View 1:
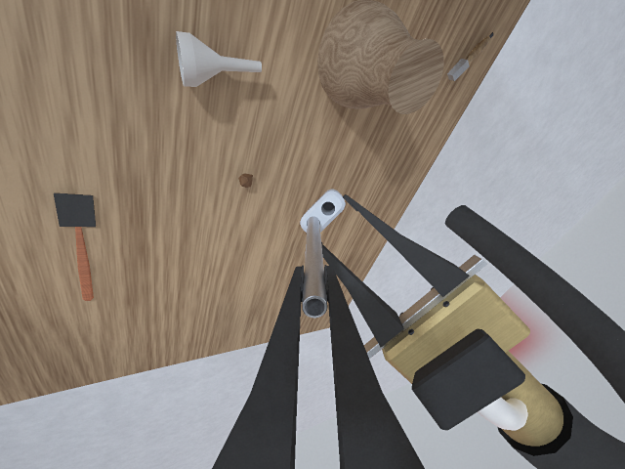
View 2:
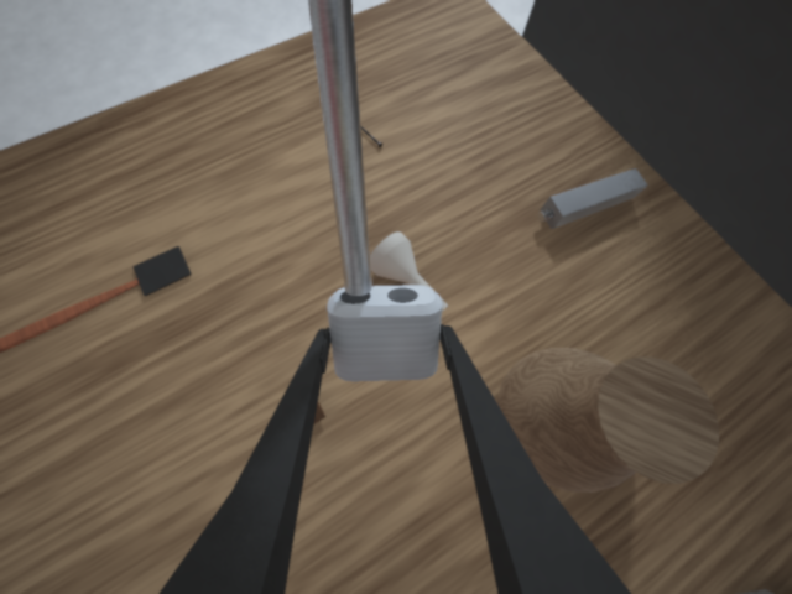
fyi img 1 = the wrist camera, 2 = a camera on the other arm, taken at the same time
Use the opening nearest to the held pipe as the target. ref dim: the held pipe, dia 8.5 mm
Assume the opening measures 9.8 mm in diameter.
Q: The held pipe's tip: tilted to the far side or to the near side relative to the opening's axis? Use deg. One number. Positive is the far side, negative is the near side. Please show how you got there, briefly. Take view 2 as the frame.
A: If it were straight, the held pipe would be seen about 62° from end-on
It's seen about 55° from end-on
Its back end leans 62 - 55 = 7° to the near side, so its tip points to the far side
Final answer: 7

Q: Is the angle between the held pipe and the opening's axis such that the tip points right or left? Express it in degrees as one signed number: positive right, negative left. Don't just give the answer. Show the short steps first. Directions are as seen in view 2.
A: Tip at (358, 287)
50 mm back along its center line: (340, 108)
If it were straight, that would be at (346, 105)
The difference has a component of 6.1 px left
At about 4.31 px/mm, that's 6.1 / 4.31 = 1.4 mm
Its back end leans asin(1.4 / 50) = 2° that way, so its tip points right
Final answer: 2
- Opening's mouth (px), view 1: (313, 223)
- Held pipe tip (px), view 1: (313, 222)
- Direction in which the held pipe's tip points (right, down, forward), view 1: [0.00, -0.31, 0.95]
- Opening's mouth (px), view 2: (355, 296)
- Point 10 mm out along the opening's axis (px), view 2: (353, 267)
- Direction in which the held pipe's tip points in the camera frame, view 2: [0.02, 0.80, 0.60]
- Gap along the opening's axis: 2.5 mm
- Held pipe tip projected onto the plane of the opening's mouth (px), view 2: (359, 294)
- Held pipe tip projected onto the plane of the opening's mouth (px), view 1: (313, 221)

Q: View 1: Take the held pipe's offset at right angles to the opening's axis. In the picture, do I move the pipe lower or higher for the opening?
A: Move it lower in the picture.

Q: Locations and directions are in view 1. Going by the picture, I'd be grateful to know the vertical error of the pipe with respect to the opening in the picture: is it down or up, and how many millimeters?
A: Up, 1.4 mm
